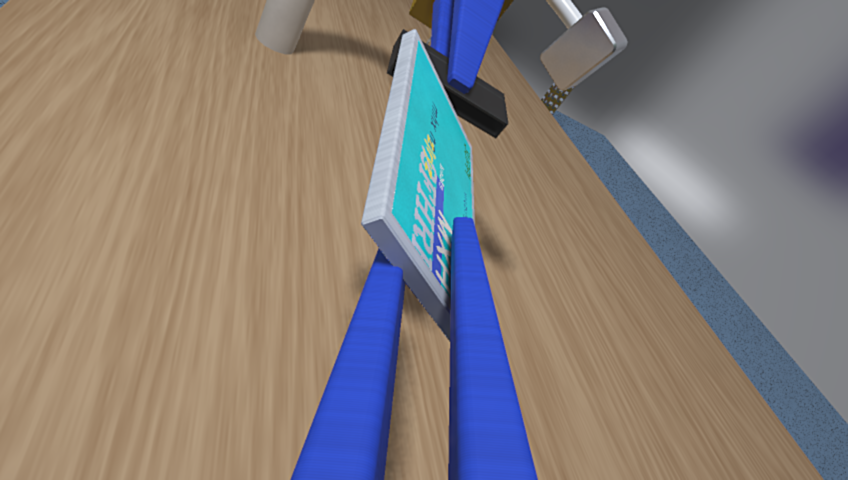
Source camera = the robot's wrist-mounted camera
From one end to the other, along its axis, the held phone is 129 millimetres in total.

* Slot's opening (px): [449, 99]
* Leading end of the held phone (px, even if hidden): [440, 96]
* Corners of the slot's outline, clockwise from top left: [398, 59], [504, 124], [495, 135], [390, 72]
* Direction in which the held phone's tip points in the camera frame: [0.06, -0.70, 0.71]
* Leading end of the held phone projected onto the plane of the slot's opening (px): [441, 74]

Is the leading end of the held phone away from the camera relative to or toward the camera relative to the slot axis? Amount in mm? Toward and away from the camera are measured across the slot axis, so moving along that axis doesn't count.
14 mm toward

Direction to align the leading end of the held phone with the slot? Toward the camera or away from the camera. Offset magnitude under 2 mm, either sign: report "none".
Away

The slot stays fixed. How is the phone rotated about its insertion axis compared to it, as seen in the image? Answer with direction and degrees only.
clockwise 33 degrees

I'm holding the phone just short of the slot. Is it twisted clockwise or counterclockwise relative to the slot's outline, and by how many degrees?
Clockwise, 33 degrees.

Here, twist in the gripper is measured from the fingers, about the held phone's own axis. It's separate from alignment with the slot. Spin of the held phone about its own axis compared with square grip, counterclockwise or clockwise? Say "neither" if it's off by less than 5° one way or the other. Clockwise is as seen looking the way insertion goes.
Counterclockwise
